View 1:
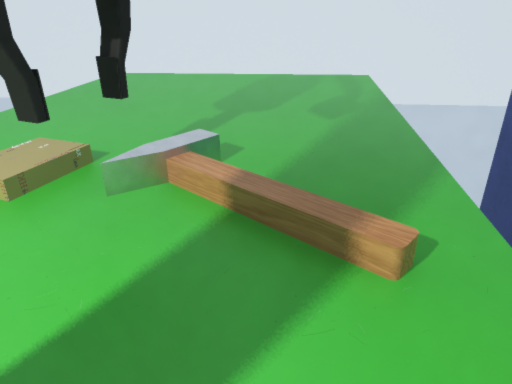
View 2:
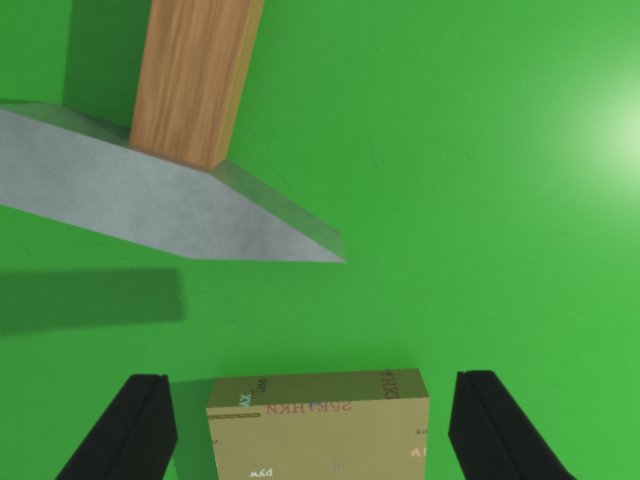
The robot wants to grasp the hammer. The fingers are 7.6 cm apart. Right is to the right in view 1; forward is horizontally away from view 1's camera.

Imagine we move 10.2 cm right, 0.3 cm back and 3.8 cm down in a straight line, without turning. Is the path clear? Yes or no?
Yes
